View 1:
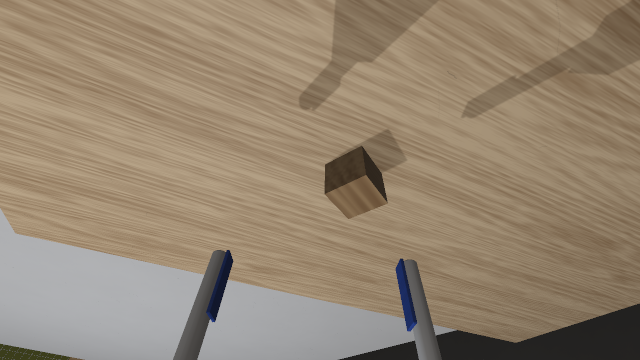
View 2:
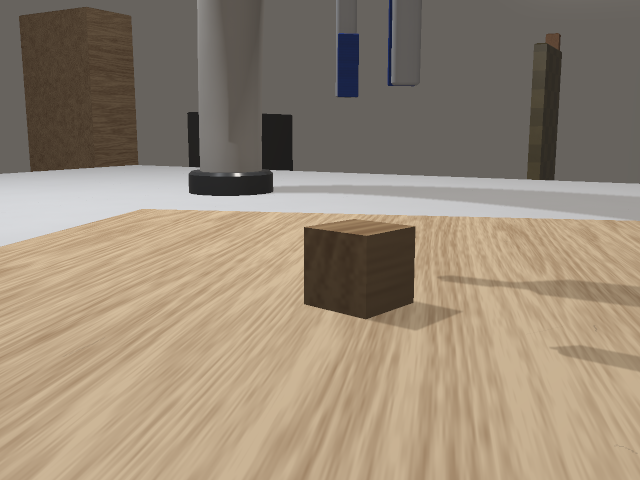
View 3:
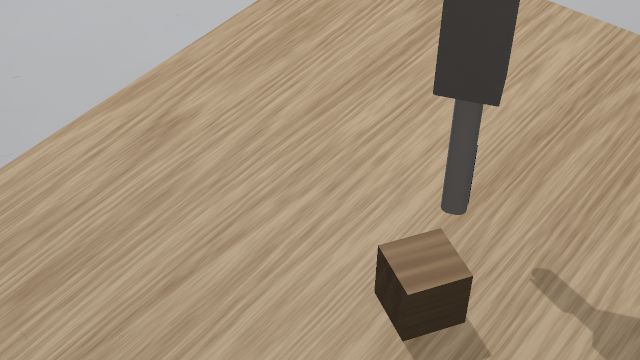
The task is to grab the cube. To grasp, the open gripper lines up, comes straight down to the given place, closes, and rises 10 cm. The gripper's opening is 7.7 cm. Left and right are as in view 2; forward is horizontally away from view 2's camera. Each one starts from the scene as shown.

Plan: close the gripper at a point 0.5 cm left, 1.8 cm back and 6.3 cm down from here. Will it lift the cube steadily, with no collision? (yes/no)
yes

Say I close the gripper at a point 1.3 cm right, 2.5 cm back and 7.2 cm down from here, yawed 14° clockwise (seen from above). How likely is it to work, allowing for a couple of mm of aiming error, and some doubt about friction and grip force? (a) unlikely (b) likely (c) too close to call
a

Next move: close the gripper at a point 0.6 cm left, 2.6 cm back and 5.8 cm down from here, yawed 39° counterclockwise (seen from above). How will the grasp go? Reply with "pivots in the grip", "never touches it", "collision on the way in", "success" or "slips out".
success
